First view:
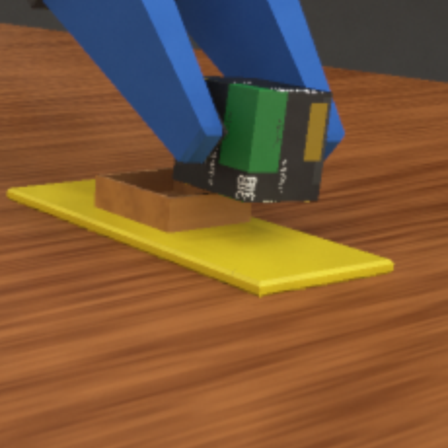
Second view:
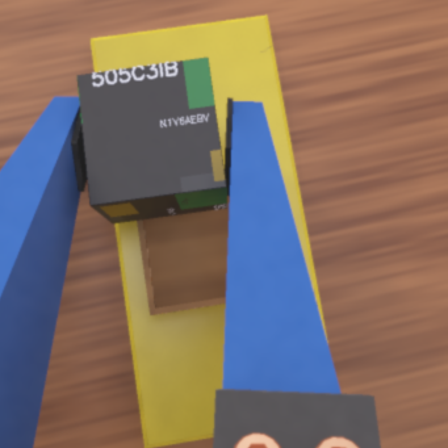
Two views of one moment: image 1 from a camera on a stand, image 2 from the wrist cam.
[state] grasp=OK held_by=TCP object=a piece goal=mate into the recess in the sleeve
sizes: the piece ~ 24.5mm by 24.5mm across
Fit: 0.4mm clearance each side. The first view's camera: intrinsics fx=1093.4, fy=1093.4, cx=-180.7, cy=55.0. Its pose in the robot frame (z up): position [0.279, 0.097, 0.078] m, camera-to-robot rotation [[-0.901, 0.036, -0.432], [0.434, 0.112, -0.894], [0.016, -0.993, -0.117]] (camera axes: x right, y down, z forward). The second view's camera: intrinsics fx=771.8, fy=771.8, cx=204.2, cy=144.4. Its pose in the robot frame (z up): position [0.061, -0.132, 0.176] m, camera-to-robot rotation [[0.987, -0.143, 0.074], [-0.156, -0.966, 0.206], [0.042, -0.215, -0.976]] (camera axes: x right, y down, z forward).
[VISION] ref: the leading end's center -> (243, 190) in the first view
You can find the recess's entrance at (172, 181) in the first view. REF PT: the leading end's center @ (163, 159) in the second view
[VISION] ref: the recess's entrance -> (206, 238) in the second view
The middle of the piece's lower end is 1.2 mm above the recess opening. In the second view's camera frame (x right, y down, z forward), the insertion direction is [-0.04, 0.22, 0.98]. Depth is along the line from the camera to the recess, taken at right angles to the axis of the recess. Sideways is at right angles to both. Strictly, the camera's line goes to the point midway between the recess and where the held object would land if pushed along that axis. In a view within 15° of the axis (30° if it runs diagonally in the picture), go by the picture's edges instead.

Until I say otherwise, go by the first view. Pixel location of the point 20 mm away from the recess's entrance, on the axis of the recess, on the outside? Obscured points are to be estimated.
(176, 107)
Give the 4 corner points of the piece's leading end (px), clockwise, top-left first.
(172, 179), (242, 178), (318, 201), (244, 203)
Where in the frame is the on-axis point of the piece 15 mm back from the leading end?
(251, 131)
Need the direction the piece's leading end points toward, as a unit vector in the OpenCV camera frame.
[-0.09, 0.99, 0.10]
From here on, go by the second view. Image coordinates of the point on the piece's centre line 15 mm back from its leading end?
(156, 144)
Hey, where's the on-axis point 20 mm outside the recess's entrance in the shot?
(210, 227)
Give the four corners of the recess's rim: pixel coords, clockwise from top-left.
(138, 188), (254, 171), (275, 289), (155, 308)
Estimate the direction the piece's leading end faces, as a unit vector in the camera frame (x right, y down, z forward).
[0.03, 0.22, 0.98]
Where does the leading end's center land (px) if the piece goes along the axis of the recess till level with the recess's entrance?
(163, 161)
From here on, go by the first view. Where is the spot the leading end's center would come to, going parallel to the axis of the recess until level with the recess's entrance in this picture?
(243, 194)
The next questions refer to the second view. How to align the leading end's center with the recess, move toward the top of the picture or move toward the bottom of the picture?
down
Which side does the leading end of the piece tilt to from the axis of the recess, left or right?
right
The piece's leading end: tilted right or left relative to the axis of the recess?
right
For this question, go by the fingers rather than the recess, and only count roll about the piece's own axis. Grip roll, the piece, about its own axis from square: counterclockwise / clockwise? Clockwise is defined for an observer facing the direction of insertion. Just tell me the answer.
counterclockwise
